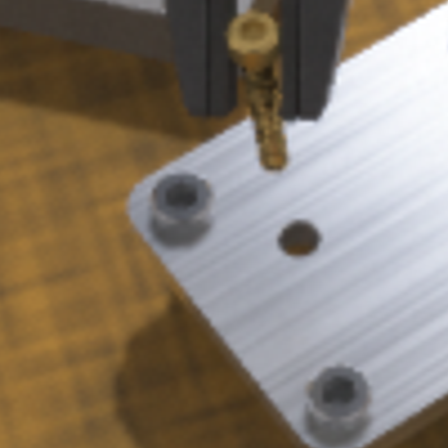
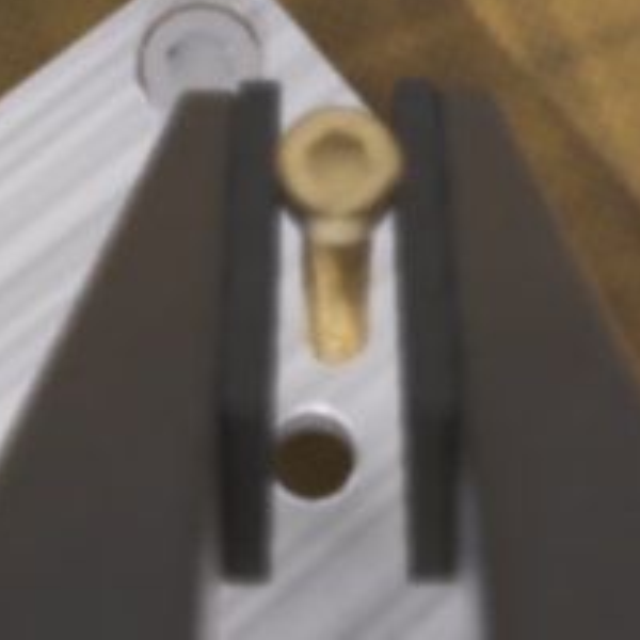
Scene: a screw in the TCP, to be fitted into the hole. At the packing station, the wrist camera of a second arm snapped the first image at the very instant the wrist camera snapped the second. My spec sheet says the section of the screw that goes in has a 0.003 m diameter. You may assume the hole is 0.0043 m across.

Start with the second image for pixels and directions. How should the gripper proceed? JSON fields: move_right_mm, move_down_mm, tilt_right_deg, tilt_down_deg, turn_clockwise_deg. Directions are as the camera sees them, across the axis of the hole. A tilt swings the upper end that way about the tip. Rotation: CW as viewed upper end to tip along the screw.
{"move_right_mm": -1.1, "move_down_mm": 1.7, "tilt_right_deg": 0, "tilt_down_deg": 3, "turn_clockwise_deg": 0}
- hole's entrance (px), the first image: (299, 238)
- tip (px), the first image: (274, 161)
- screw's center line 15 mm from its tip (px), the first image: (259, 72)
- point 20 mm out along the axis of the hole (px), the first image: (284, 124)
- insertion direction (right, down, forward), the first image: [0.00, 0.46, 0.89]
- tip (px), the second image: (335, 334)
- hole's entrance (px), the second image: (312, 455)
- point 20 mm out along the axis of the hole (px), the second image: (310, 351)
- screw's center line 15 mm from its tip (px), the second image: (336, 217)
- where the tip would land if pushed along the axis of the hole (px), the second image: (335, 419)
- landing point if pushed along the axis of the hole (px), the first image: (287, 251)

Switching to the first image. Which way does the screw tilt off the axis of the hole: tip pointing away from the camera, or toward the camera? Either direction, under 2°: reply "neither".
away

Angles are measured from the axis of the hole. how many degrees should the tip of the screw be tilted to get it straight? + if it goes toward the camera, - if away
+3°

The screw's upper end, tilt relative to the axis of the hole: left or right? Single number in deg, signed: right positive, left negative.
-1

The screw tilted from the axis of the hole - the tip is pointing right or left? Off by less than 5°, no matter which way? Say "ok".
ok
